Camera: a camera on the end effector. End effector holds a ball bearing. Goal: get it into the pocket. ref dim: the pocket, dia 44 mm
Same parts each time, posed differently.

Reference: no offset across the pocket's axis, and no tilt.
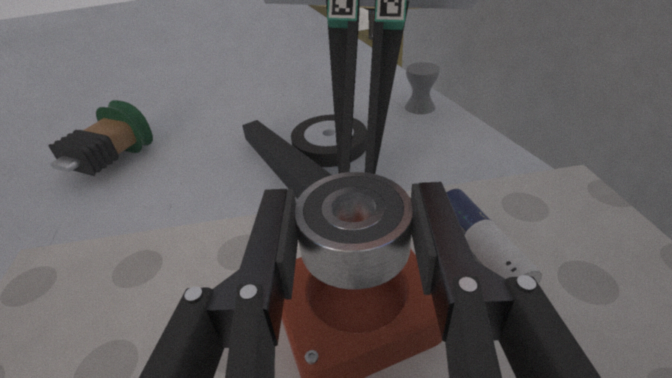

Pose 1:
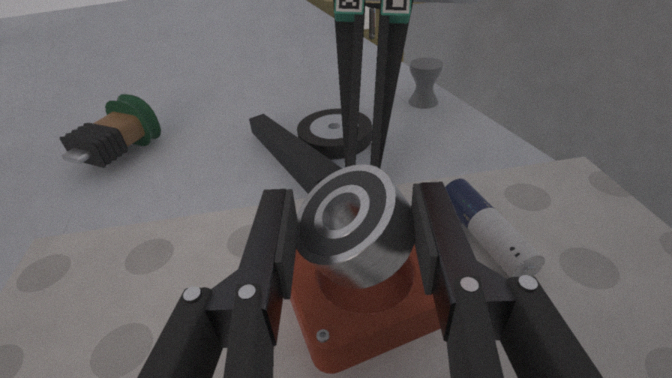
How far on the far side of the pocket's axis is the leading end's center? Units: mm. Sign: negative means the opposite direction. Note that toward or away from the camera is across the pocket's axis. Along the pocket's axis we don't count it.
-6
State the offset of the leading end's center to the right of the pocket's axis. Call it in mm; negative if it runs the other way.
1
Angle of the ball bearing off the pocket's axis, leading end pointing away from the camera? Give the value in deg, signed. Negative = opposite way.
10
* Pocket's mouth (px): (365, 270)
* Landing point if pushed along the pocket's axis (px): (366, 280)
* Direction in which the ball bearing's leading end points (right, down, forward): [0.52, 0.57, 0.63]

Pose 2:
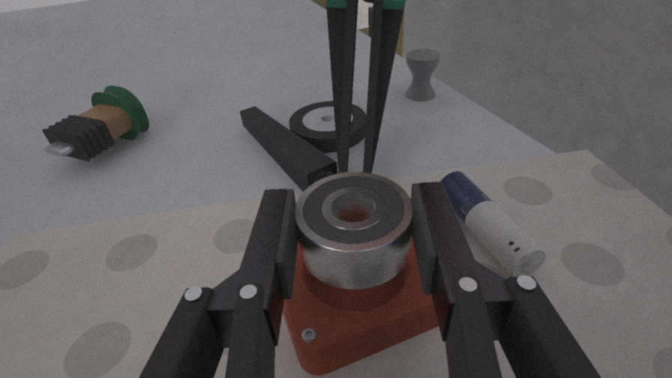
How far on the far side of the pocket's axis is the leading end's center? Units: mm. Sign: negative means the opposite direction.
-3
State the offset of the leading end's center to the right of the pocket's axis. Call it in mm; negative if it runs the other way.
0
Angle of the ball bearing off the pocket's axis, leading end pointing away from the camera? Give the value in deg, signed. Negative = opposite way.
0
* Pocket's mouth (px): (355, 265)
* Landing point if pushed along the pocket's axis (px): (356, 270)
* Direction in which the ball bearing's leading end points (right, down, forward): [0.06, 0.78, 0.63]

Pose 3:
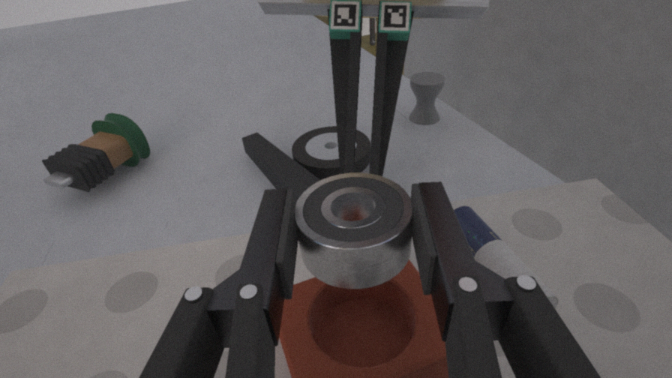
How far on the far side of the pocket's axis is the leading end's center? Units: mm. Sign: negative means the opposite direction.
13
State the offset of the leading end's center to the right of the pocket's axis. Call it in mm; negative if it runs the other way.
-1
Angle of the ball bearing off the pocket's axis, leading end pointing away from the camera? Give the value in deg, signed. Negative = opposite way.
-1
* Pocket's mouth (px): (361, 314)
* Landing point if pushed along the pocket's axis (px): (357, 289)
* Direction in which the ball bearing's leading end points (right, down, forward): [0.08, 0.80, 0.60]

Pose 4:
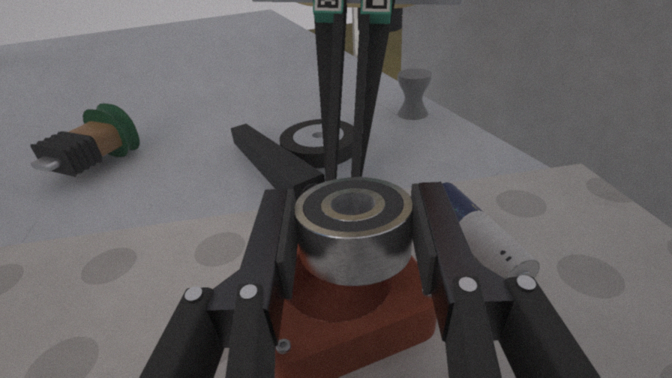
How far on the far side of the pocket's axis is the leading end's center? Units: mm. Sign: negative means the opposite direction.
1
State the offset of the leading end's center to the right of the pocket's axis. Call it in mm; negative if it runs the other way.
8
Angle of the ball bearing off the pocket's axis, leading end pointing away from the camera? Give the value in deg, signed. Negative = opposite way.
-6
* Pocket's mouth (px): (337, 274)
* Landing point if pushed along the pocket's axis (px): (356, 271)
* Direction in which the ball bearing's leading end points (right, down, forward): [0.07, 0.88, 0.47]

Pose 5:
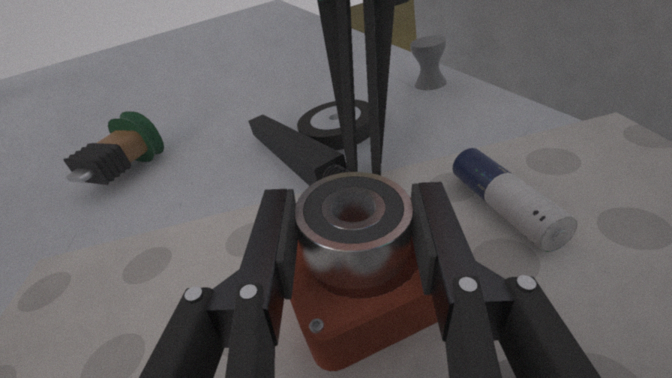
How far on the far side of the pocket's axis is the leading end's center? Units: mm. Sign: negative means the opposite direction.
1
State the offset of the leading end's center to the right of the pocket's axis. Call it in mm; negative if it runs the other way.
-3
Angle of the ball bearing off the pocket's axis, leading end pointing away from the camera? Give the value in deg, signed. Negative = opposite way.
4
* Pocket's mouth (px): (365, 251)
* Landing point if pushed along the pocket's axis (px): (356, 252)
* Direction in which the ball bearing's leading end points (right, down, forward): [0.06, 0.78, 0.63]

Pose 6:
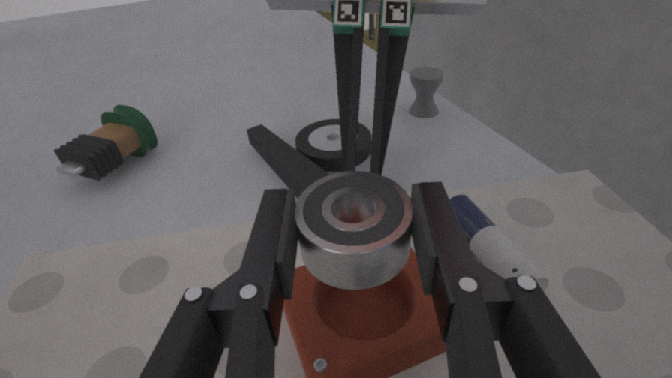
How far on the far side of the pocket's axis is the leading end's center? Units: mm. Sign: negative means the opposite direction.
2
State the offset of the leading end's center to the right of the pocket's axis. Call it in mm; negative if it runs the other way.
-3
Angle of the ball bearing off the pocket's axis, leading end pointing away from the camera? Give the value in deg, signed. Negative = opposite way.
2
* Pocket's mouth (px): (364, 293)
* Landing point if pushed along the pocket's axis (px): (356, 289)
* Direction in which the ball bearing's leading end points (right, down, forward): [0.06, 0.76, 0.65]
